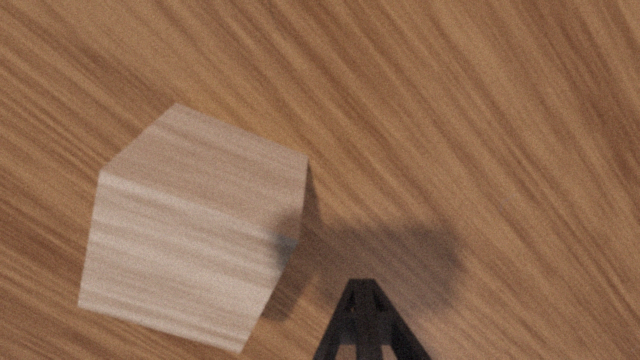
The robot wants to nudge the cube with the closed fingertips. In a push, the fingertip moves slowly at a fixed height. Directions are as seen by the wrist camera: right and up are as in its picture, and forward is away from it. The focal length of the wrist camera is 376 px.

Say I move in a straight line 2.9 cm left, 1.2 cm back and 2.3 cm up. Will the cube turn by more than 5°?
Yes

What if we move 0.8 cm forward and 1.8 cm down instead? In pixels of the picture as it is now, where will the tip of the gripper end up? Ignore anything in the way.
(358, 333)

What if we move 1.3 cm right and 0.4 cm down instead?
(401, 299)
